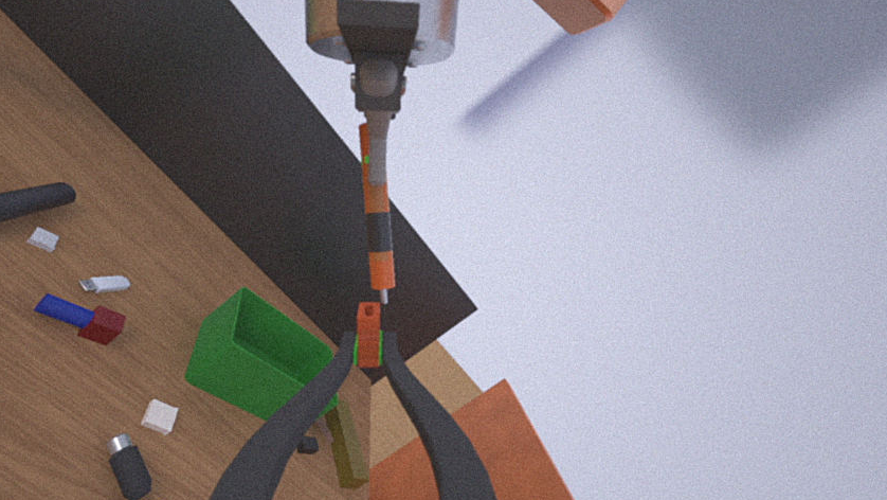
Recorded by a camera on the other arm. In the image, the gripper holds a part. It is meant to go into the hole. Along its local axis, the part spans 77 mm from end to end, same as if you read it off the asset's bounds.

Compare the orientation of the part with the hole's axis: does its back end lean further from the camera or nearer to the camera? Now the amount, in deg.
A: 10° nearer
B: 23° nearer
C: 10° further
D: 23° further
C

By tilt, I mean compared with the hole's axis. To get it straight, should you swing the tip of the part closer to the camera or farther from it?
farther

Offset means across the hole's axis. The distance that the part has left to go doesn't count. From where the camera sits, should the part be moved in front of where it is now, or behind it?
in front

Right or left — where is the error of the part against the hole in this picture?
Right

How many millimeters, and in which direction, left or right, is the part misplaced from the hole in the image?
7 mm, right

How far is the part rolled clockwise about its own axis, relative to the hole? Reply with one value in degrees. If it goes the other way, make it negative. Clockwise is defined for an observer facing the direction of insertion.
0
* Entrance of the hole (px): (368, 310)
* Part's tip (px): (384, 300)
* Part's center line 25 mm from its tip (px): (380, 246)
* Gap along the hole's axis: 1 mm
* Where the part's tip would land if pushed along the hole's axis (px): (384, 303)
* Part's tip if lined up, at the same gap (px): (368, 308)
